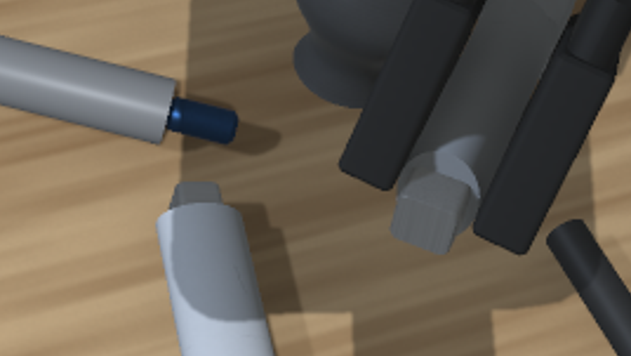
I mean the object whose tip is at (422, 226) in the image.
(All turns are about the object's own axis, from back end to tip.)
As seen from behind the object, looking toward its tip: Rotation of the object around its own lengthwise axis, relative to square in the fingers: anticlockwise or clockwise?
clockwise

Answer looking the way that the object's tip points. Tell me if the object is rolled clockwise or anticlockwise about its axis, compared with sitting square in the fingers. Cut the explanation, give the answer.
clockwise

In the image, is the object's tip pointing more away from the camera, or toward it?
toward
